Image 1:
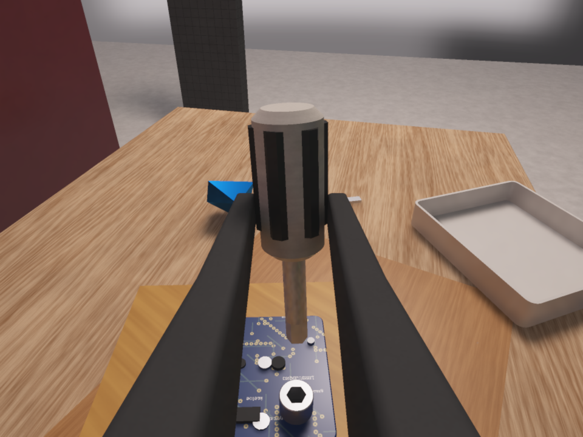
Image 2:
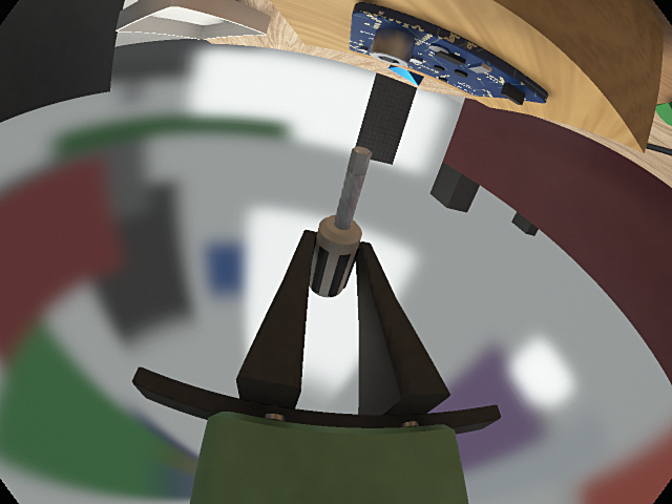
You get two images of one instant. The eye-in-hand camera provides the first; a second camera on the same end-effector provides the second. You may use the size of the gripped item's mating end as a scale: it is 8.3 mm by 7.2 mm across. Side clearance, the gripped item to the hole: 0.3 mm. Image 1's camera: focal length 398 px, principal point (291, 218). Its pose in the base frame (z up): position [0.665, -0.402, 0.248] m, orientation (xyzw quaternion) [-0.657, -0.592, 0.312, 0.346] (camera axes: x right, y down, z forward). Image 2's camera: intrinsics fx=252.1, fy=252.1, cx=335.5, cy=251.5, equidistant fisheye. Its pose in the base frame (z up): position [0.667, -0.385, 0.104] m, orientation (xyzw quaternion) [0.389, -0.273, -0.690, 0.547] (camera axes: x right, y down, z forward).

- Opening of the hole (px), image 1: (296, 394)
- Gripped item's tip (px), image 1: (297, 338)
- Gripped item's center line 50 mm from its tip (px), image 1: (292, 223)
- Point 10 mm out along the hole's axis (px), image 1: (296, 381)
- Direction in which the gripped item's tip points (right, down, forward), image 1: [0.04, 0.91, 0.42]
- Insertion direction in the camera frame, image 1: [0.00, 0.82, 0.57]
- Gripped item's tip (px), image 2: (362, 149)
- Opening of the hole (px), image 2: (388, 59)
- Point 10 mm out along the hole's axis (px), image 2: (382, 82)
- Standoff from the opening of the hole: 39 mm
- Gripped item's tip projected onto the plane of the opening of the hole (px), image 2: (388, 59)
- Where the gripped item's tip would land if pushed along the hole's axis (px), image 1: (296, 394)
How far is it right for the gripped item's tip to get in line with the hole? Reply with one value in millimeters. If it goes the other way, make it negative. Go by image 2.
0
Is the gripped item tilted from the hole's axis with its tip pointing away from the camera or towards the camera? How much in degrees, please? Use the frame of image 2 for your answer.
Towards, 10°
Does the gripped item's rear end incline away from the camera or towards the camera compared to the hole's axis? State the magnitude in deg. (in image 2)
Away, 10°
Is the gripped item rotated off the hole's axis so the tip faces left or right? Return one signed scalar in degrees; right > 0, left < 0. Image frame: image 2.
-1
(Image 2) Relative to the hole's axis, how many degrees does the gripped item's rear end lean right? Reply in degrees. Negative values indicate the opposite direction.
1
